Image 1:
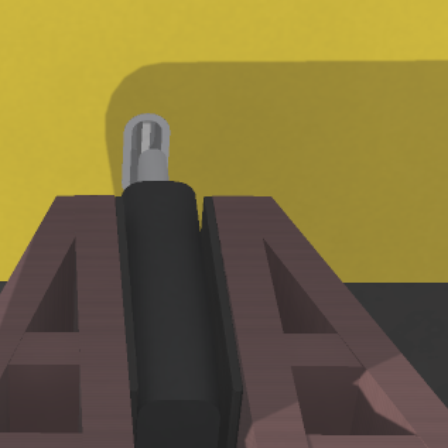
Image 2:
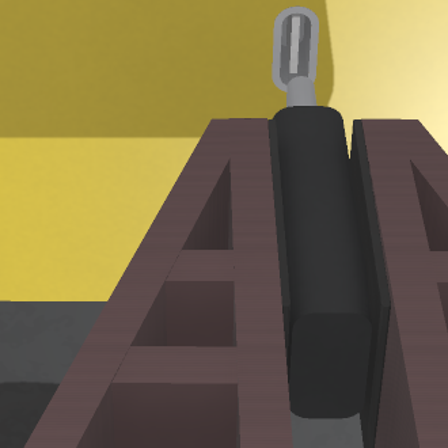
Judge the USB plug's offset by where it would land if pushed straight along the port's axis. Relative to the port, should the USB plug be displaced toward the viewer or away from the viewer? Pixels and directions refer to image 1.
Away from the viewer

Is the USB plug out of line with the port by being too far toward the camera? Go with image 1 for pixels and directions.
Yes

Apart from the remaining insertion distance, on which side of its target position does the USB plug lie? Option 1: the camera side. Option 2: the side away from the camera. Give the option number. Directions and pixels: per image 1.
1
